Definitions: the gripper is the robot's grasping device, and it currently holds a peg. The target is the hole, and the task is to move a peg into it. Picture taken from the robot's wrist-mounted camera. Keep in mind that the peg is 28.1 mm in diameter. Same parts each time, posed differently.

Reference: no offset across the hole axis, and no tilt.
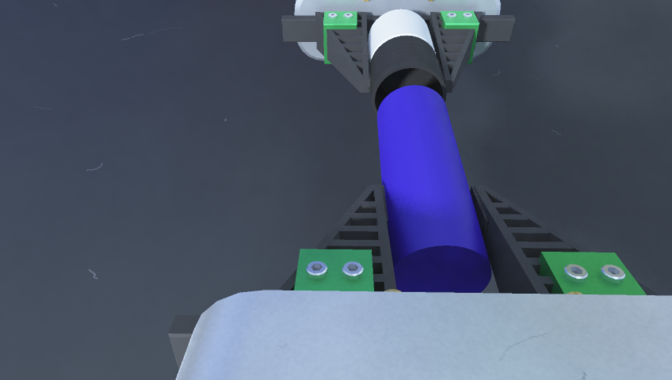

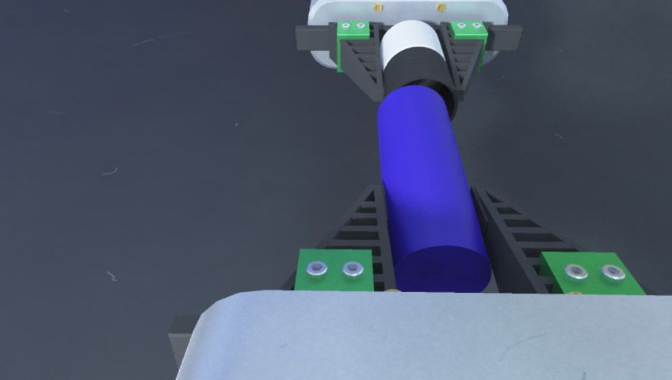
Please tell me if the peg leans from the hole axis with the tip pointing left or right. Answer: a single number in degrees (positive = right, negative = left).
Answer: 0

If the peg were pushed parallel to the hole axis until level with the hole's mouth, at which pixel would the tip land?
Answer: (407, 94)

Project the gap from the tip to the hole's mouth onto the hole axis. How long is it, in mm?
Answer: 17.0 mm

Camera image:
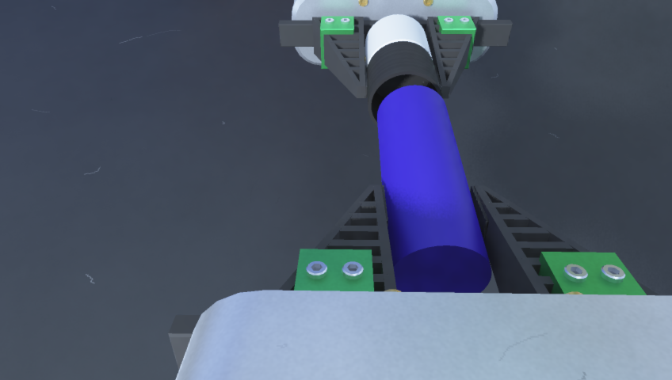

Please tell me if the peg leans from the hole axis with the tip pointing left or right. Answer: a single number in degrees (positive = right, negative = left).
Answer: 0

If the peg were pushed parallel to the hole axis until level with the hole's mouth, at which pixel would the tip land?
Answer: (409, 101)

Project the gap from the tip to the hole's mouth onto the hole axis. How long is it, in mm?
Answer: 11.2 mm

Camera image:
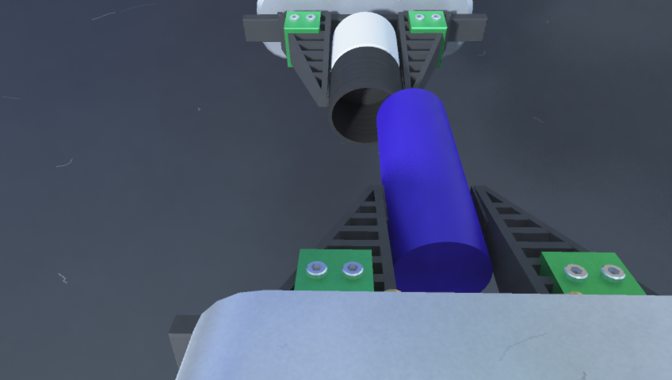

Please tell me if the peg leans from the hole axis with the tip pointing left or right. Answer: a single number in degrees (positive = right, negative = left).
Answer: -1

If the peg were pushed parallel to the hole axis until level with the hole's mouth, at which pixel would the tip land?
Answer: (410, 115)

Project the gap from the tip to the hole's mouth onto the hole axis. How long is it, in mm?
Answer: 2.1 mm

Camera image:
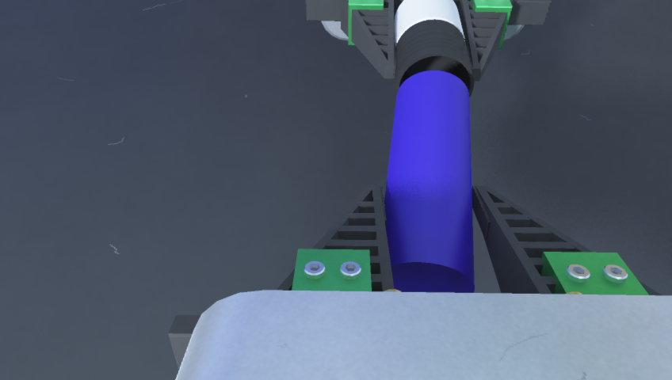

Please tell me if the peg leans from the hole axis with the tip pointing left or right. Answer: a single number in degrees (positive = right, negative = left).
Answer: +6

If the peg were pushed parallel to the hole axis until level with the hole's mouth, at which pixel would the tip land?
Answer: (430, 83)

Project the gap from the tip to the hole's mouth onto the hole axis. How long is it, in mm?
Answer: 11.6 mm

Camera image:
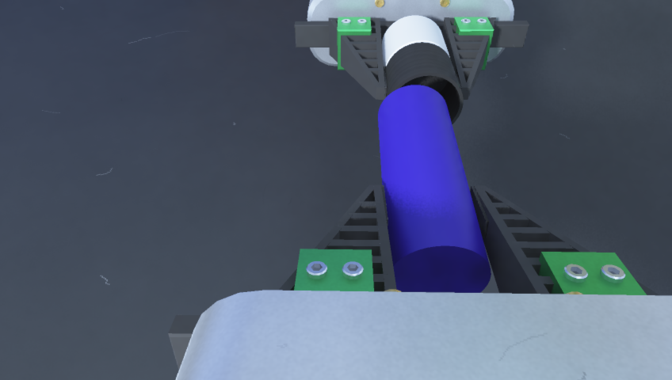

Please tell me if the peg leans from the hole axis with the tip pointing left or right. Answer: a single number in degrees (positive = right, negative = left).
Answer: 0

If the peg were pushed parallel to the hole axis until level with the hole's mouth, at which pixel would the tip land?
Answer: (410, 101)

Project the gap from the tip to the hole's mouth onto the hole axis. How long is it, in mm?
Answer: 10.6 mm

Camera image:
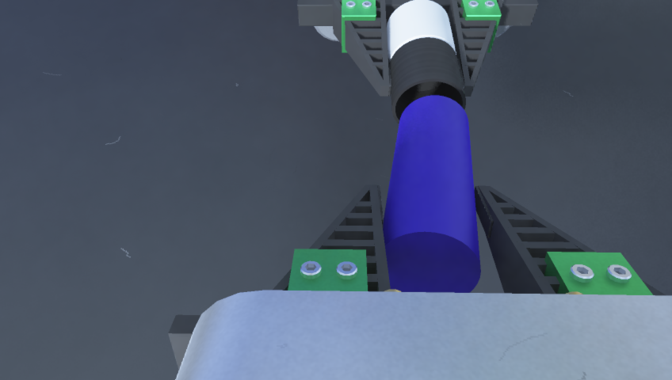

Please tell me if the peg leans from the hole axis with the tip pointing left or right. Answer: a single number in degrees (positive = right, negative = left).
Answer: +5

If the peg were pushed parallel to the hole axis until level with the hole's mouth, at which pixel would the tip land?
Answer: (429, 102)

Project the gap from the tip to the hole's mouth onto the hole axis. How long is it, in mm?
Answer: 14.8 mm

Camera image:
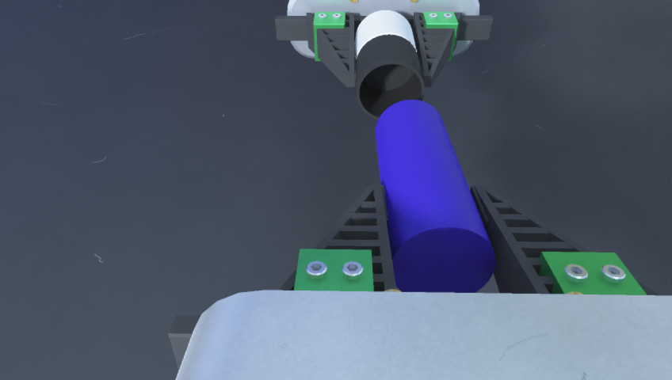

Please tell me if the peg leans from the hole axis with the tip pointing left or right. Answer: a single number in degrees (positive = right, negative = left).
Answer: -2

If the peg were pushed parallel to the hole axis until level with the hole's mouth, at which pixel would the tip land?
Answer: (403, 92)

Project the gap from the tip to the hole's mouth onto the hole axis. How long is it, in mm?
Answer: 30.8 mm
